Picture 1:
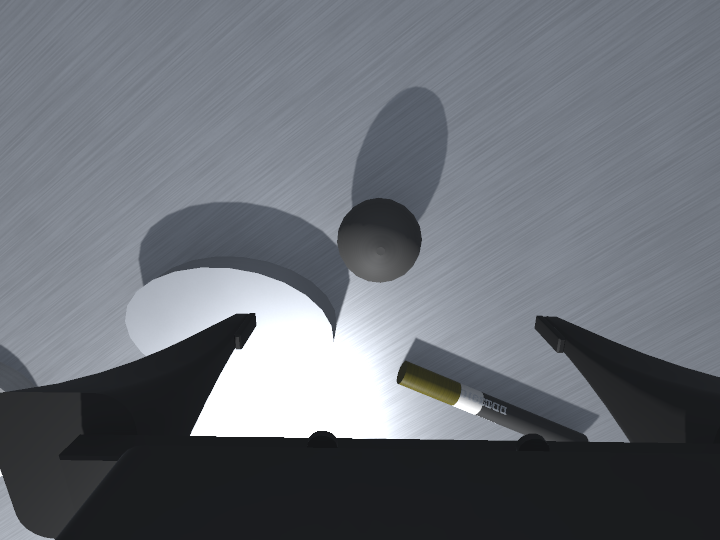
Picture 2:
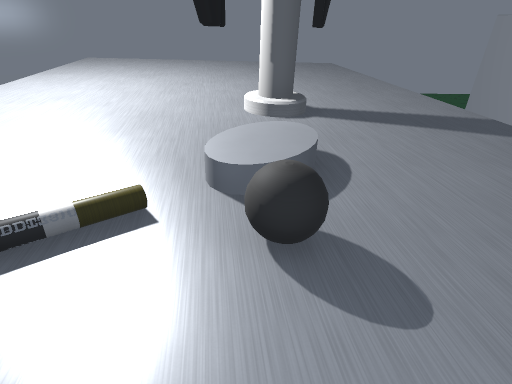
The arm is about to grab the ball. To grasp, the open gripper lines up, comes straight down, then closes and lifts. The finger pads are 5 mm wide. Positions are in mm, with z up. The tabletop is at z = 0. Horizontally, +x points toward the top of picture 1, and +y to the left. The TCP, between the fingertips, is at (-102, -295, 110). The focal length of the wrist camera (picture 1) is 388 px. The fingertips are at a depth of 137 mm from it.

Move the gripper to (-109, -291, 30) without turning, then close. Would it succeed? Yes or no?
No
